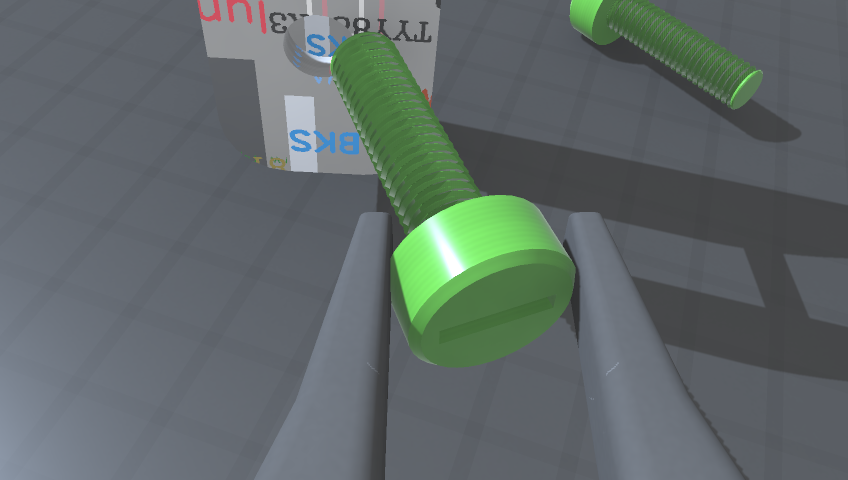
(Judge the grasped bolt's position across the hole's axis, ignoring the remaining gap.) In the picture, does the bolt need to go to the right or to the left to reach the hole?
It needs to go to the left.
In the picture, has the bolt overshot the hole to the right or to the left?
It has overshot to the right.
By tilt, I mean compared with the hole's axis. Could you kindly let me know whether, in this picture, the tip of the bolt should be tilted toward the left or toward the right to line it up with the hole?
The tip should be tilted toward the right.
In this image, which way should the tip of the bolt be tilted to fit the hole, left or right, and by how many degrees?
Right, 20.5 degrees
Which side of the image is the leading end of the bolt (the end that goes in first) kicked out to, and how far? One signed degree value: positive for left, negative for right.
20.5°
